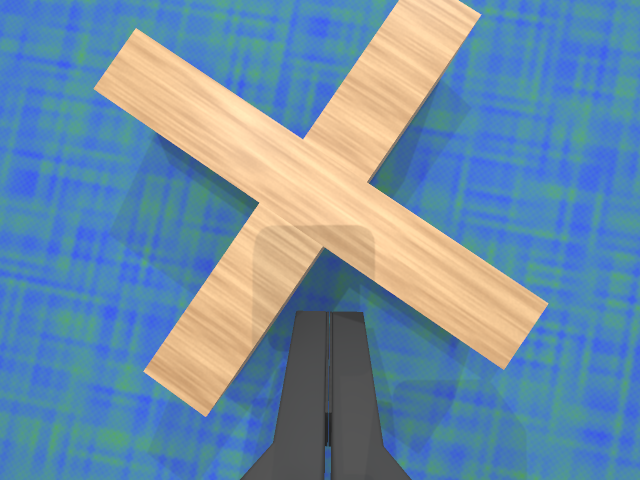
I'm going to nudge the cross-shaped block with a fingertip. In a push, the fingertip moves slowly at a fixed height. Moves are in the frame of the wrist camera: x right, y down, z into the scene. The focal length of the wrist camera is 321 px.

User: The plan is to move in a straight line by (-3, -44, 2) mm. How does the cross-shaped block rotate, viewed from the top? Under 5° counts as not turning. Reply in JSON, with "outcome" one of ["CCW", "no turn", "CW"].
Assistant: {"outcome": "no turn"}

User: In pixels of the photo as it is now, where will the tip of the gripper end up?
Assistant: (319, 202)

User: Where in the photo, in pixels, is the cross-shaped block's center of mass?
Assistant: (315, 201)

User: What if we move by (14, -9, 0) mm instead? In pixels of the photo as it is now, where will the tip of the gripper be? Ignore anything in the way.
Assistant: (371, 306)

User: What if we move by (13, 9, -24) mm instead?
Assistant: (381, 392)

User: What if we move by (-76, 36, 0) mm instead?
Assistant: (104, 440)

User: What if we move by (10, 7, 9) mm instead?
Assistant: (356, 346)
